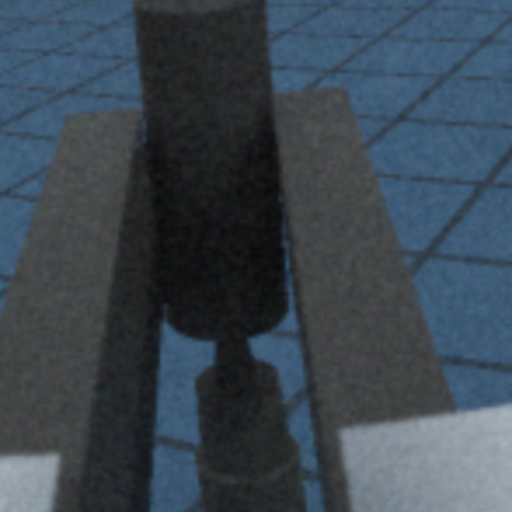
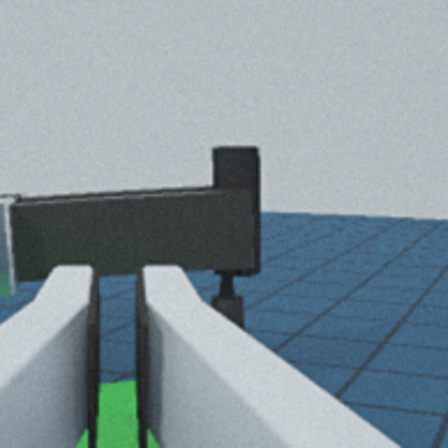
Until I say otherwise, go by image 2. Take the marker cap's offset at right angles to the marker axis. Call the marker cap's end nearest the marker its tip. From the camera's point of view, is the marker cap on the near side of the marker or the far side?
The far side.
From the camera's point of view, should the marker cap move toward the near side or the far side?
Toward the near side.
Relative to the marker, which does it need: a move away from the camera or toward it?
toward
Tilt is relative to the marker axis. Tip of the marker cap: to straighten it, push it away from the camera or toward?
Toward
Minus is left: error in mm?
3.4 mm
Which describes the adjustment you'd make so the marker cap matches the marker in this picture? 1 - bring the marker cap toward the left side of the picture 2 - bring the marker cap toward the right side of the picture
1
